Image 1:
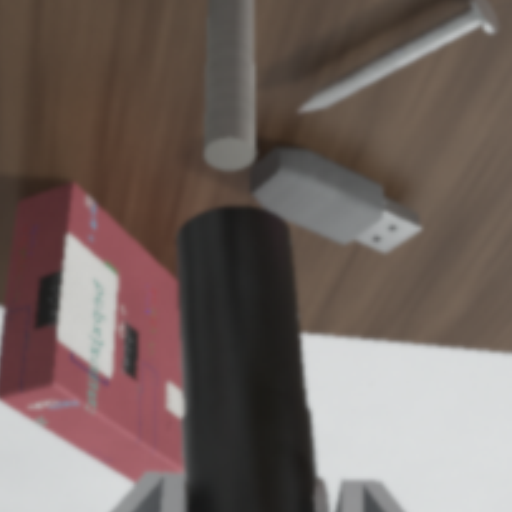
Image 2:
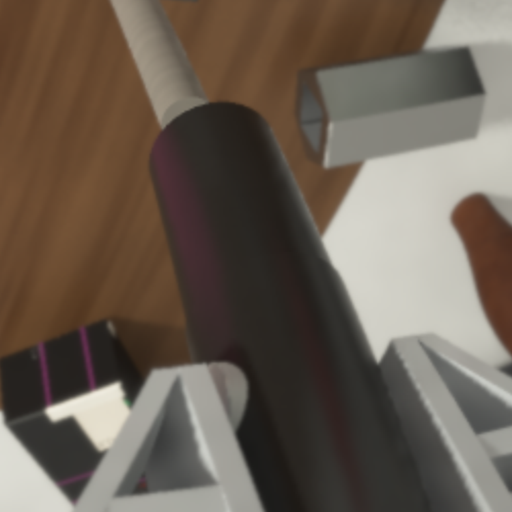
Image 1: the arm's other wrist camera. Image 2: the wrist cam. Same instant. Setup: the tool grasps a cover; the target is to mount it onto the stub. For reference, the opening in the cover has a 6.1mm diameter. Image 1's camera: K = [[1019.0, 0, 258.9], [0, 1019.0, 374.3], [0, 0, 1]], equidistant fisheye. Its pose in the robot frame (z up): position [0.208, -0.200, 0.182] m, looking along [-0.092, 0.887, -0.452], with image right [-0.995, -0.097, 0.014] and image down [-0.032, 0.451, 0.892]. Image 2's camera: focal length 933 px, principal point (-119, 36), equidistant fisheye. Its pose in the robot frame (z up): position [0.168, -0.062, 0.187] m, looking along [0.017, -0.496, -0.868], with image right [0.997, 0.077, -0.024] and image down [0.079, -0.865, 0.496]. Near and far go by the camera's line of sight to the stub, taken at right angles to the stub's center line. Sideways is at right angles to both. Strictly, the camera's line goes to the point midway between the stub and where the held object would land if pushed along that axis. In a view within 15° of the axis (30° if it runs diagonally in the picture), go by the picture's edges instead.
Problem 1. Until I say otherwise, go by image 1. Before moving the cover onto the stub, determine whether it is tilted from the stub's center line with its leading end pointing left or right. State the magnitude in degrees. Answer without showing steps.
left, 3.4°

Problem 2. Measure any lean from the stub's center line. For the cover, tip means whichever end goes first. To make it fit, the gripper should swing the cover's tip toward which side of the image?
Right

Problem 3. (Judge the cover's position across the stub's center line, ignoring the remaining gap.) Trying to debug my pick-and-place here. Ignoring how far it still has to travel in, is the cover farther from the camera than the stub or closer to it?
Farther

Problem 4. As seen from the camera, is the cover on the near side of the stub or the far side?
far

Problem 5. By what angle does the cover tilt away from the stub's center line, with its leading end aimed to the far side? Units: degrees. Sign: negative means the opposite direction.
-1.8

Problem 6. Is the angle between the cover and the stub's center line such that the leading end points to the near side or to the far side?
near side

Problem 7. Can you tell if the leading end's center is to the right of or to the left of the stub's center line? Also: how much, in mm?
right, 0.4 mm
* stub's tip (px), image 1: (229, 154)
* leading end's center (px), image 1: (233, 236)
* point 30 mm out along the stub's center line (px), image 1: (229, 400)
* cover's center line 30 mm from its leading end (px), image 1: (252, 504)
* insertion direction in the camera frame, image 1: [-0.01, -0.89, 0.45]
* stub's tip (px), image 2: (187, 120)
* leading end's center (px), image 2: (212, 156)
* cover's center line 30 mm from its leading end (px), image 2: (293, 402)
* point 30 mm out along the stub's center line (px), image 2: (273, 335)
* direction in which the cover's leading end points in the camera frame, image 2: [0.08, -0.47, 0.88]
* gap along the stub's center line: 9.4 mm
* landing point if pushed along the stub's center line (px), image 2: (187, 100)
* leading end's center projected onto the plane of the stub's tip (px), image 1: (233, 167)

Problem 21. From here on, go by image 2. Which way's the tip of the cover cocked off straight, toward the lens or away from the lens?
Away

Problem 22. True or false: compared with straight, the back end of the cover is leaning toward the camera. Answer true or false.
true

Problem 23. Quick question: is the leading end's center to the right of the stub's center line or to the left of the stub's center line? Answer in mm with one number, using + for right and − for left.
0.8

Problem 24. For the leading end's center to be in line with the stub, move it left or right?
left
